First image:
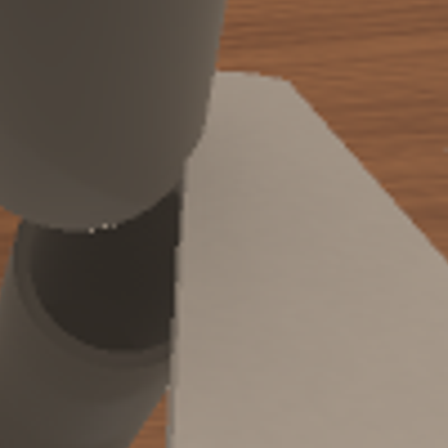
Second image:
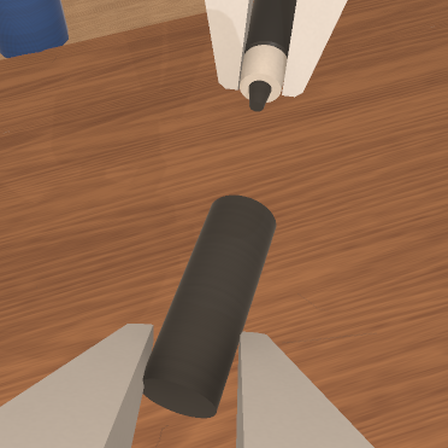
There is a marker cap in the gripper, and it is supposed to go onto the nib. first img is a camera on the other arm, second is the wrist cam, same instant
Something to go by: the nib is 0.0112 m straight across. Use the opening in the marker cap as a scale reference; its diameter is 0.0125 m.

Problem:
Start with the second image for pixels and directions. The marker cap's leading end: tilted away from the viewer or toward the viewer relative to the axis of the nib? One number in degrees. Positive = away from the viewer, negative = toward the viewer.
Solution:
9
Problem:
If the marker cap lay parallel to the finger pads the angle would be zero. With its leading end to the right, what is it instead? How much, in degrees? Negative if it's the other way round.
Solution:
14
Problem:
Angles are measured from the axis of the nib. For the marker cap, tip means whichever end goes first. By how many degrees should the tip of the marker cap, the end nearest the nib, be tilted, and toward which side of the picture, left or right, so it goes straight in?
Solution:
7° to the left
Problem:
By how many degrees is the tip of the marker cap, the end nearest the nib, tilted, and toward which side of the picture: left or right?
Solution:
7° to the right
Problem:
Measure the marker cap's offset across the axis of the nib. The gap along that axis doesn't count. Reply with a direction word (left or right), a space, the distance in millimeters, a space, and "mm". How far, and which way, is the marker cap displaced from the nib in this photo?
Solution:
right 1.9 mm
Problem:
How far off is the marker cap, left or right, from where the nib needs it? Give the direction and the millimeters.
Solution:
1.9 mm right
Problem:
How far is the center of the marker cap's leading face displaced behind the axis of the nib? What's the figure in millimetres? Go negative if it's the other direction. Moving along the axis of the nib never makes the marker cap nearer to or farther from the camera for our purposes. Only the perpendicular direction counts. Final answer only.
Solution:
-2.0
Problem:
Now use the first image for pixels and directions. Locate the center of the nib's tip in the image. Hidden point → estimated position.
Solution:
[82, 151]
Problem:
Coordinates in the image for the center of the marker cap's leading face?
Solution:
[120, 260]
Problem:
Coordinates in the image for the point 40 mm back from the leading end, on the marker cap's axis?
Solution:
[62, 387]
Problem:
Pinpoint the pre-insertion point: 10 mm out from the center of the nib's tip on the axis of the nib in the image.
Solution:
[86, 180]
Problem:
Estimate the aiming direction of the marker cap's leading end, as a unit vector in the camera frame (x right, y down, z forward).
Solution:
[0.07, -0.43, -0.90]
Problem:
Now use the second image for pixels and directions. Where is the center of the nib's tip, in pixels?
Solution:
[256, 106]
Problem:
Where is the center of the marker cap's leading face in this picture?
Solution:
[243, 217]
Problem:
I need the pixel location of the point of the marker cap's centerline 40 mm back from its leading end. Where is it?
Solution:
[181, 386]
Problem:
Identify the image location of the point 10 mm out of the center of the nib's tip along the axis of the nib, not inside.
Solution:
[249, 140]
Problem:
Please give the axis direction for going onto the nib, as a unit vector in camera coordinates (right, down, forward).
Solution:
[0.21, -0.89, 0.39]
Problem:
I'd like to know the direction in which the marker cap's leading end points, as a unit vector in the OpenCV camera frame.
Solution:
[0.33, -0.79, 0.51]
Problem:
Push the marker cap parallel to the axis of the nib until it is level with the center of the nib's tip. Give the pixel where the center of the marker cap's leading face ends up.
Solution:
[265, 102]
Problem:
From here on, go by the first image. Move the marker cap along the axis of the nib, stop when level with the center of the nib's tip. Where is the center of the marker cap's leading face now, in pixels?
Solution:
[117, 189]
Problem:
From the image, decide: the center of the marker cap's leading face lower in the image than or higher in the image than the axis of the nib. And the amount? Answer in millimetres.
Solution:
lower, 2.1 mm
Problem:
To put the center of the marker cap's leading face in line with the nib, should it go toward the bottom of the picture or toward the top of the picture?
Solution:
up
